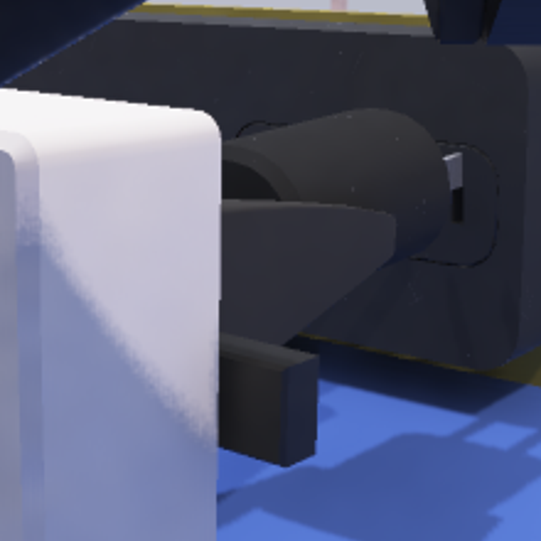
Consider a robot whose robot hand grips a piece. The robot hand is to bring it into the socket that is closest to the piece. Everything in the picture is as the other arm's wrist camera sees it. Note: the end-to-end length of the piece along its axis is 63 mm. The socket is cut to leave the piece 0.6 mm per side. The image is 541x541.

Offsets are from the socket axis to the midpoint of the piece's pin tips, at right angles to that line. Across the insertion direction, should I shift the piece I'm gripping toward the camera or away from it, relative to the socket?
I should shift it away from the camera.
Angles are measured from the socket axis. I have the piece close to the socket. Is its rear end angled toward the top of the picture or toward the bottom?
Bottom
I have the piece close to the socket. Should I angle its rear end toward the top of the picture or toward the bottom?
Top
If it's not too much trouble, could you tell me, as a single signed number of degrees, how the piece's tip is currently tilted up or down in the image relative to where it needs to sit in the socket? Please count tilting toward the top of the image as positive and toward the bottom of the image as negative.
+3°
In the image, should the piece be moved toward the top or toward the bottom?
Bottom
